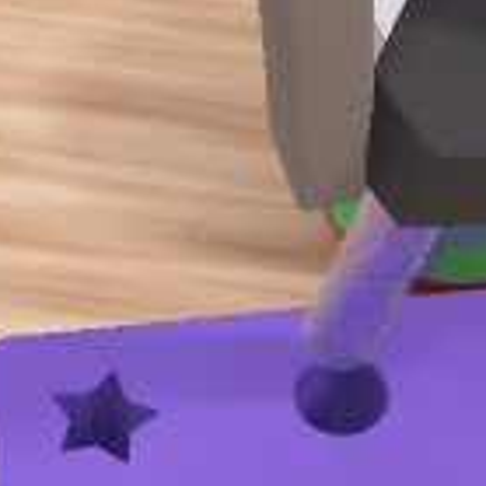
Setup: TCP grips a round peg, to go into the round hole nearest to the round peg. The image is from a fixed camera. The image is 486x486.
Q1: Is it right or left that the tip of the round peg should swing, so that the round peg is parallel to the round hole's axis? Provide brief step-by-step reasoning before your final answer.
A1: Tip at [338, 337]
50 mm back along its center line: [416, 185]
If it were straight, that would be at [358, 117]
The difference has a component of 63.6 px right
At about 7.93 px/mm, that's 63.6 / 7.93 = 8.0 mm
Its top leans asin(8.0 / 50) = 9° that way, so its tip points left
Answer: right

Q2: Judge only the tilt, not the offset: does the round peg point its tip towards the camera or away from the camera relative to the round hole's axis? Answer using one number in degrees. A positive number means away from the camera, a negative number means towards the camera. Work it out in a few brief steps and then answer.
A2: If it were straight, the round peg would be seen about 34° from end-on
It's seen about 25° from end-on
Its top leans 34 - 25 = 9° towards the camera, so its tip points away from the camera
Answer: +9

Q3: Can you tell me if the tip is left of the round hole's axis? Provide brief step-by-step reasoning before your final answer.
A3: Tip at [338, 337], round hole at [341, 394]
Gap along the axis ≈ 10.2 mm
Pushed straight in, it lands at [334, 377]
Its miss has a component of 8.5 px left
Scale that way ≈ 7.06 px/mm
Offset = 8.5 / 7.06 = 1.2 mm
Answer: yes

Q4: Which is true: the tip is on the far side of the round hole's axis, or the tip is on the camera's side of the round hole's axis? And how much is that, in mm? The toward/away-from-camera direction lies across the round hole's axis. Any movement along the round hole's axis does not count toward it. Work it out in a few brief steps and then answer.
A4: Tip at [338, 337], round hole at [341, 394]
Gap along the axis ≈ 10.2 mm
Pushed straight in, it lands at [334, 377]
Its miss has a component of 15.9 px away from the camera
Scale that way ≈ 5.94 px/mm
Offset = 15.9 / 5.94 = 2.7 mm
Answer: 2.7 mm to the far side
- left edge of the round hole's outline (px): [294, 390]
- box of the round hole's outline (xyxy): [294, 355, 387, 433]
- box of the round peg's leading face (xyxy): [304, 306, 371, 369]
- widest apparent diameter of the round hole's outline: 93 px
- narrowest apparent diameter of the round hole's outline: 78 px
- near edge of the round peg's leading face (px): [334, 368]
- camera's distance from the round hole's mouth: 49.9 cm
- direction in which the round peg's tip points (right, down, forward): [-0.15, 0.27, 0.95]
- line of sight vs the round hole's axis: 33°
